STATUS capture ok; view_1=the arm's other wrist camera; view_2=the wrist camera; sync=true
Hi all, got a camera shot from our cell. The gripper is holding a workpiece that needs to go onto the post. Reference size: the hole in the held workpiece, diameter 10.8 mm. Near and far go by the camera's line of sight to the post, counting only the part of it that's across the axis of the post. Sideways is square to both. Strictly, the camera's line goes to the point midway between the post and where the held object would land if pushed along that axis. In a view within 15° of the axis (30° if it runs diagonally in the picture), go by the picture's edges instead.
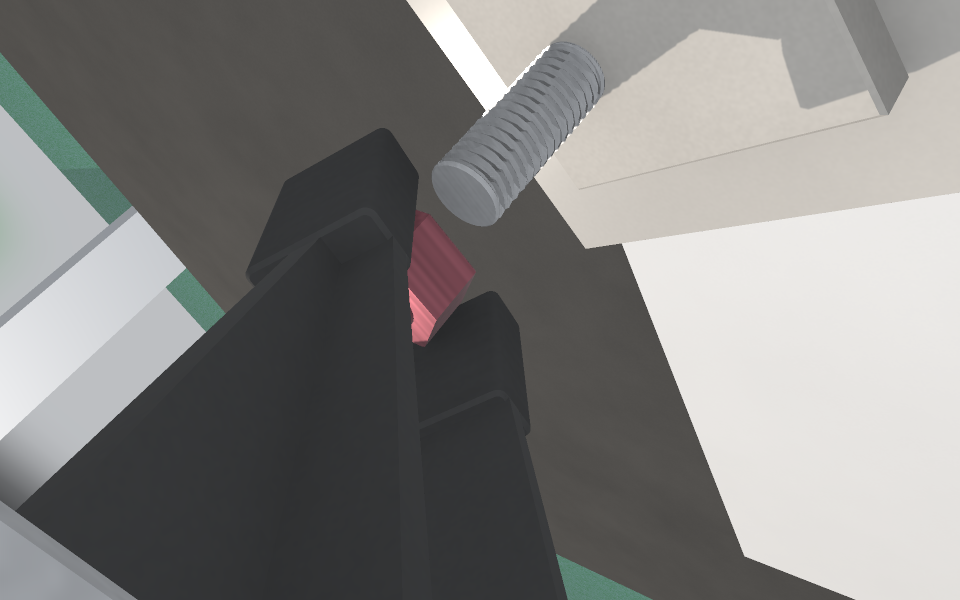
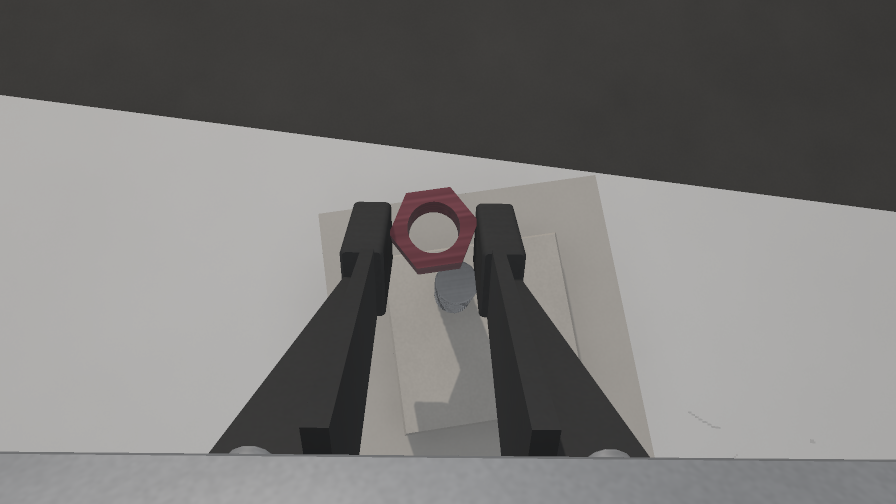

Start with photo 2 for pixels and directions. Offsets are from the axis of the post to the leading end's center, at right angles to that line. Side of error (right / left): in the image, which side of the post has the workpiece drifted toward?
Left
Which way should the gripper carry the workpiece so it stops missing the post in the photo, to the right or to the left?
It should carry it to the right.
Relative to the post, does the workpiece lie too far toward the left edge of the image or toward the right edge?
It lies too far toward the left edge.
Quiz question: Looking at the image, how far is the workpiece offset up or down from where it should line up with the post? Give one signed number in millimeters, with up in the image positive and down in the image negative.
+9.7 mm
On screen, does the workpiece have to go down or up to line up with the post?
Down
